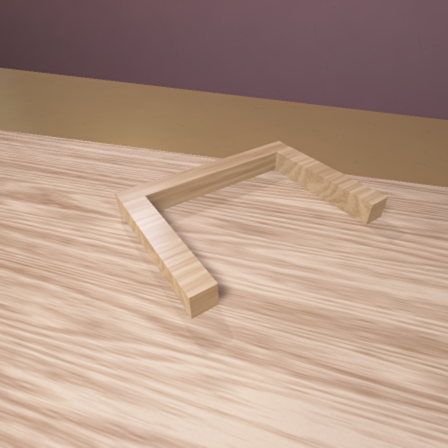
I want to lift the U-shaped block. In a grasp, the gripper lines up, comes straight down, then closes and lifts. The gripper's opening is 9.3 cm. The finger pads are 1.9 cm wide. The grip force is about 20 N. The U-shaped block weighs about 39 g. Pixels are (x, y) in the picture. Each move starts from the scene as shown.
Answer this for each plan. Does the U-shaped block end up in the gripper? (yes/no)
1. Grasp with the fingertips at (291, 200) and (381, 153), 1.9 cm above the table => no
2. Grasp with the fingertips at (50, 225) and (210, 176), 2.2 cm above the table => no
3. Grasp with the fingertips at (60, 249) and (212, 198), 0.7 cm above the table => yes
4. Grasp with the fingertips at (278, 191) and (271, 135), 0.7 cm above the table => yes
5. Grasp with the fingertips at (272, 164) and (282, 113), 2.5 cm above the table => no
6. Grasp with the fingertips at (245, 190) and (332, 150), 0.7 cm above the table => yes
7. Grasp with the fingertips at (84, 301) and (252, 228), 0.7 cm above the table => yes
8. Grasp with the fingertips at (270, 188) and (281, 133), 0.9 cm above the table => yes
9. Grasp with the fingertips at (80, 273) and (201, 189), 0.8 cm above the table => no
